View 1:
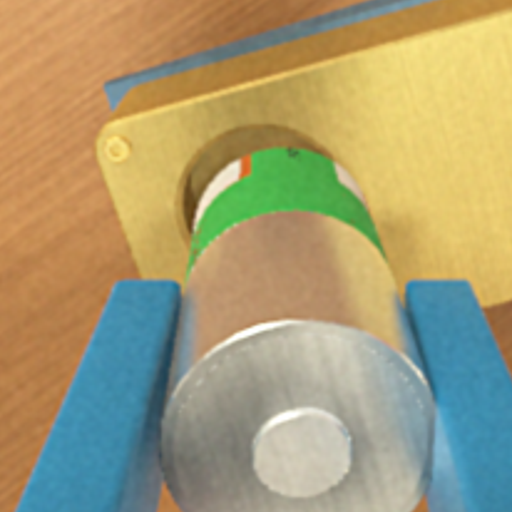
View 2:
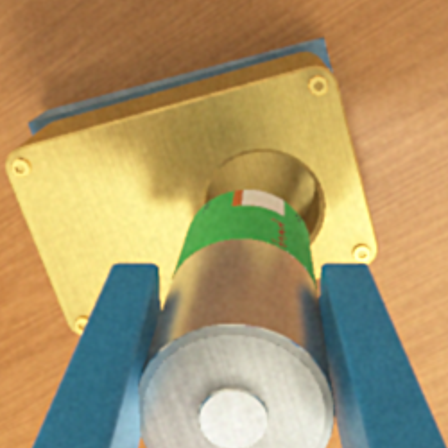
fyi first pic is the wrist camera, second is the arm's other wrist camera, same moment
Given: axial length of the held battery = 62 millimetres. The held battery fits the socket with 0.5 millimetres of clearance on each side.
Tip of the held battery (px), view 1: (283, 230)
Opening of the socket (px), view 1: (262, 208)
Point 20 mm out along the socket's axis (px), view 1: (260, 249)
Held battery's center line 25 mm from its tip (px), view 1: (289, 296)
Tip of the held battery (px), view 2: (247, 248)
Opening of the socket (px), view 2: (262, 209)
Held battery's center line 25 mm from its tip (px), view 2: (243, 298)
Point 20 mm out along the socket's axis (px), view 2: (264, 239)
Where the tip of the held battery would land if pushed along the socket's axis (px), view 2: (247, 219)
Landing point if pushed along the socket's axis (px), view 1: (283, 193)
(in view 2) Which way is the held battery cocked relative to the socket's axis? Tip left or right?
Right
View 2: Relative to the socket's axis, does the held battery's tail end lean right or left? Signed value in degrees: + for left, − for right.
2
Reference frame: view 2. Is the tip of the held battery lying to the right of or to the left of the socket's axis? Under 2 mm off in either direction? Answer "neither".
Left
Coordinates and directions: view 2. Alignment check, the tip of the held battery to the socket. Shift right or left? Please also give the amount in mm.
4.4 mm right
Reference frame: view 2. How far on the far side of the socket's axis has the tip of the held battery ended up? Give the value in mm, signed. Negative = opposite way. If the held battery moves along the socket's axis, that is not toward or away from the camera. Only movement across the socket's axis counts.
3.1
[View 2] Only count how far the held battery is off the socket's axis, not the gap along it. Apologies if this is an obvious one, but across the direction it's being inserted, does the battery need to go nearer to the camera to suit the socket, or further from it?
nearer
